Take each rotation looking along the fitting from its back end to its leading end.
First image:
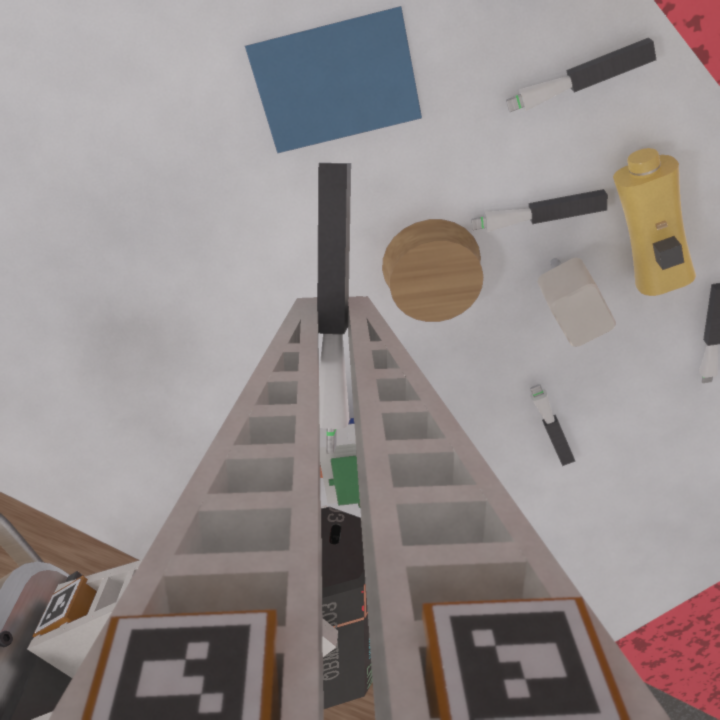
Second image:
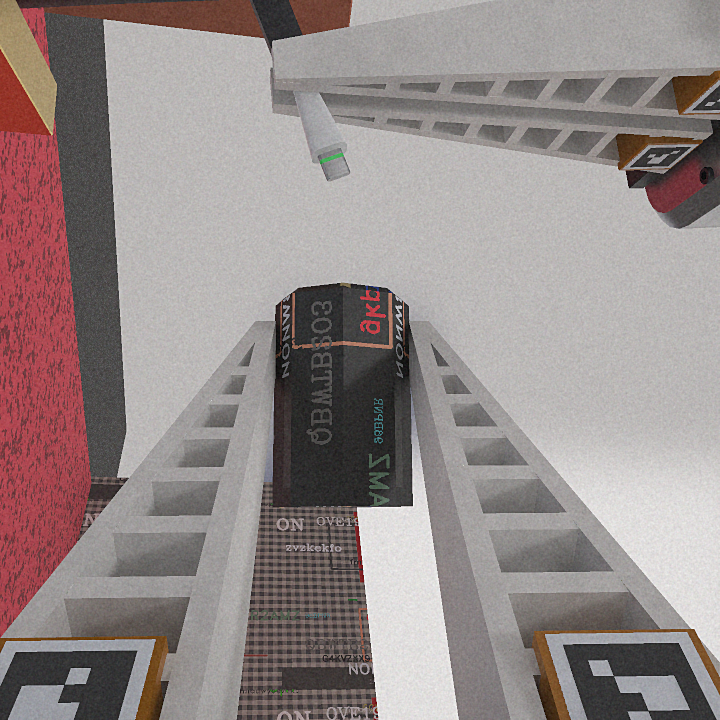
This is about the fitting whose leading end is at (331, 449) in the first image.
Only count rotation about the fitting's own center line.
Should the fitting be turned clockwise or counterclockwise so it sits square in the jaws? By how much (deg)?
counterclockwise, 7.9°

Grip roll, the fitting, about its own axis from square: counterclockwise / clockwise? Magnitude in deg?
clockwise, 7.9°
